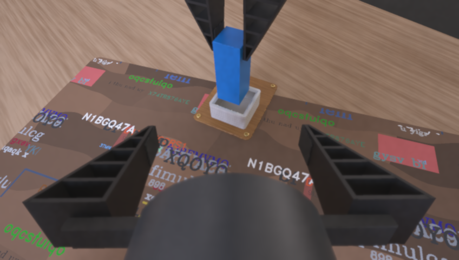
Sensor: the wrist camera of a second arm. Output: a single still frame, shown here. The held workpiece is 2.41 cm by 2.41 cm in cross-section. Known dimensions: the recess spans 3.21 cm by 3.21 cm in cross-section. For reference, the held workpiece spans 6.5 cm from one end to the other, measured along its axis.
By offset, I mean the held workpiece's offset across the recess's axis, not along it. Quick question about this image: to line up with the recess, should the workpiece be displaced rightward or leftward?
It should be displaced rightward.

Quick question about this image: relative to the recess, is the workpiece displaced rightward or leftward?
It's displaced leftward.

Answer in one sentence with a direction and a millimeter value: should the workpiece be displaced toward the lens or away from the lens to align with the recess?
It should be displaced 2.8 mm toward the lens.

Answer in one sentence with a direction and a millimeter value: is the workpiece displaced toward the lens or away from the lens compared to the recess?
It is displaced 2.8 mm away from the lens.

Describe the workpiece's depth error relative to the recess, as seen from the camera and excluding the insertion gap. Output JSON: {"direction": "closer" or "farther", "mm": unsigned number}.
{"direction": "farther", "mm": 2.8}
